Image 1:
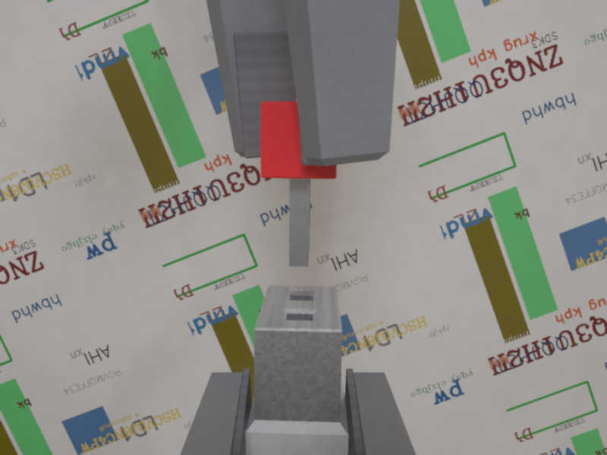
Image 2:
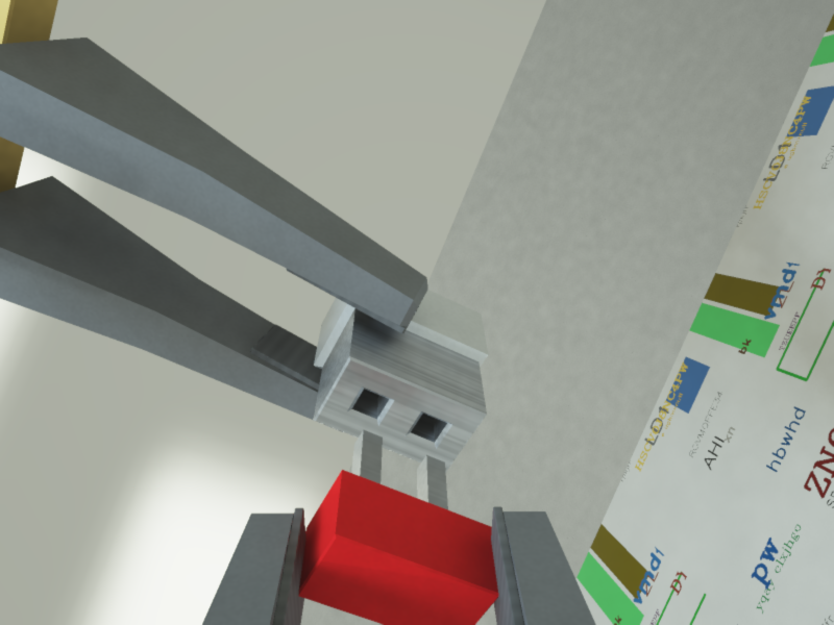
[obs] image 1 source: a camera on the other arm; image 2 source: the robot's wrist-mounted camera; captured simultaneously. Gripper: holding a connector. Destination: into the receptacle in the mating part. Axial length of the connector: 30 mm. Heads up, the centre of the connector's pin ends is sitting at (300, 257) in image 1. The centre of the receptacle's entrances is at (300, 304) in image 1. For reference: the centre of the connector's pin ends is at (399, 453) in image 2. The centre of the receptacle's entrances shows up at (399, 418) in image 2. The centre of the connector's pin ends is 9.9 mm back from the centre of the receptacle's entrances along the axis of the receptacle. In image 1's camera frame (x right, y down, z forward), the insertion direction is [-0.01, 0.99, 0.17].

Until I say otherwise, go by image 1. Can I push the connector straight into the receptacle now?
Yes. It's lined up and straight, so push it straight in.
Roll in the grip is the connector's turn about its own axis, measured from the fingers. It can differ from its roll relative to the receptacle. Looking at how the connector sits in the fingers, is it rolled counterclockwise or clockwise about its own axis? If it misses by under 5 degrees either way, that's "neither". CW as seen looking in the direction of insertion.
Clockwise
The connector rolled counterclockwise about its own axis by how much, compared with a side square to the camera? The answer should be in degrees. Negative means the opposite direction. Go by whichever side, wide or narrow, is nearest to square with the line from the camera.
-2
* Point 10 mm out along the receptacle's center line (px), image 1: (301, 256)
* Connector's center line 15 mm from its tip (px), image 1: (300, 182)
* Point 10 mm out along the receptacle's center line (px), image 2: (399, 454)
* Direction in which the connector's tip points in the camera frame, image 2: [0.00, -0.49, 0.87]
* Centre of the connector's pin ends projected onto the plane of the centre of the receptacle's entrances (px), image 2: (400, 417)
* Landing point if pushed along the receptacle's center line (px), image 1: (299, 304)
